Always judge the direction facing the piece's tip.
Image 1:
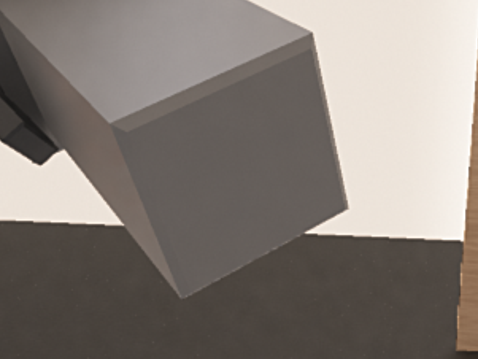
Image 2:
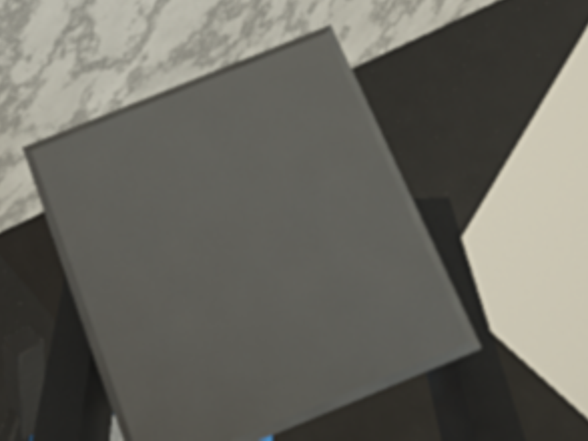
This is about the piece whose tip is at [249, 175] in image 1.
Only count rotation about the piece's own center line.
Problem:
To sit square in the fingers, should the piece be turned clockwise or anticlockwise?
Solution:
Anticlockwise

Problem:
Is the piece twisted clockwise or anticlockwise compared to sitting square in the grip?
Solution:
Clockwise

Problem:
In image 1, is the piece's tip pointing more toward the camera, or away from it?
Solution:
Toward
